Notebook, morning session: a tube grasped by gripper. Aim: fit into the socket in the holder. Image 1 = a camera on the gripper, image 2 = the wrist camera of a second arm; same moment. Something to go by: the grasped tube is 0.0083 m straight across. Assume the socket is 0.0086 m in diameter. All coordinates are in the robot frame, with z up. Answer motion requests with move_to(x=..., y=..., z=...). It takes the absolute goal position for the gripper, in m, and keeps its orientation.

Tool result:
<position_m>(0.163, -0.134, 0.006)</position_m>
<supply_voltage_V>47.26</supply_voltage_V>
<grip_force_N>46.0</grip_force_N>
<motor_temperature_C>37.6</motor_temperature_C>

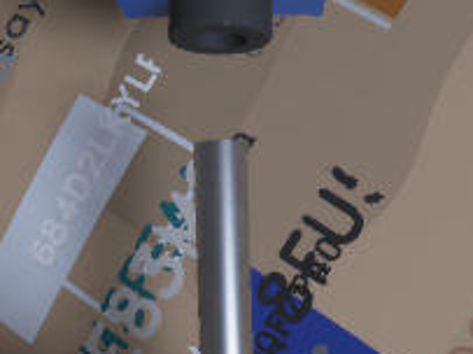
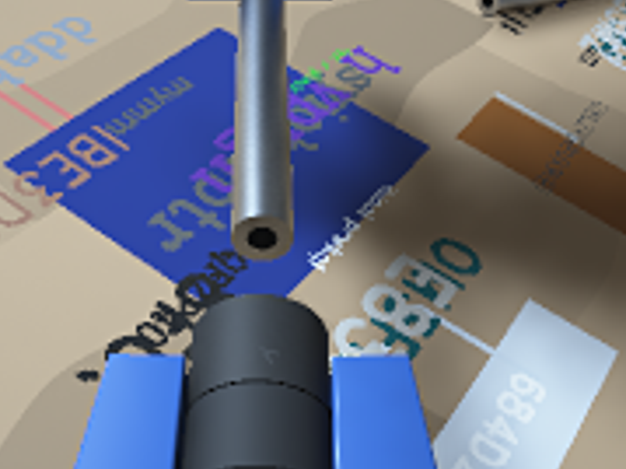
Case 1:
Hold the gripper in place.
move_to(x=0.163, y=-0.134, z=0.006)
